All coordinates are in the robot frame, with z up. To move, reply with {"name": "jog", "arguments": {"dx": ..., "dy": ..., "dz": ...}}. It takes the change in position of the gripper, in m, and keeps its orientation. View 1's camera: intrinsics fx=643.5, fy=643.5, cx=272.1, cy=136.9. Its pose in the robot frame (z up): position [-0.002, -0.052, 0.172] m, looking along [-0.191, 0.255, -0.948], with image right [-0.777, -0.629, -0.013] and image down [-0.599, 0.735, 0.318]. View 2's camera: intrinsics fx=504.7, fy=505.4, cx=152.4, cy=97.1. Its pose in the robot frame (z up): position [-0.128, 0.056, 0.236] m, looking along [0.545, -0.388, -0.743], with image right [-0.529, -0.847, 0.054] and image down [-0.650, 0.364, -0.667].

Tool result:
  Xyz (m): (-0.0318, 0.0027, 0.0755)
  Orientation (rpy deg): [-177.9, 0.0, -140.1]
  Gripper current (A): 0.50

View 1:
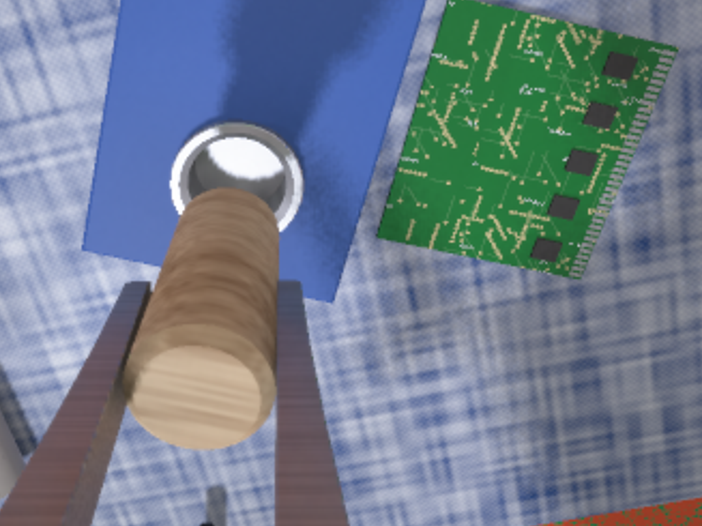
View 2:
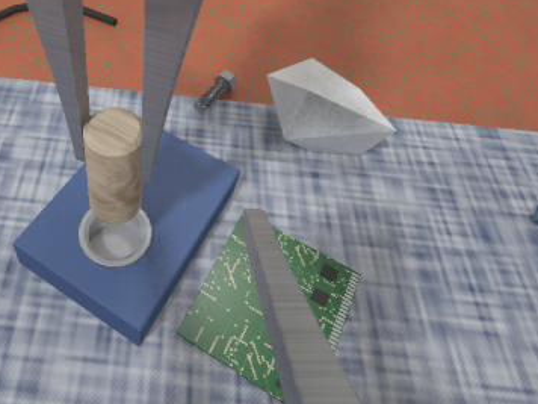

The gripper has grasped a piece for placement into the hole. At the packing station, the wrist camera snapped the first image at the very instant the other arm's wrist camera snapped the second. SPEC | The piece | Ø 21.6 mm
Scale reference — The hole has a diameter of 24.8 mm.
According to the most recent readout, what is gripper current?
0.50 A
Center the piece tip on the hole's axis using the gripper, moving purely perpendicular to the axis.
{"name": "jog", "arguments": {"dx": -0.0001, "dy": 0.0002, "dz": 0.0000}}
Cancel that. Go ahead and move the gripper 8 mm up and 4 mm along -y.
{"name": "jog", "arguments": {"dx": 0.0000, "dy": -0.0040, "dz": 0.0080}}
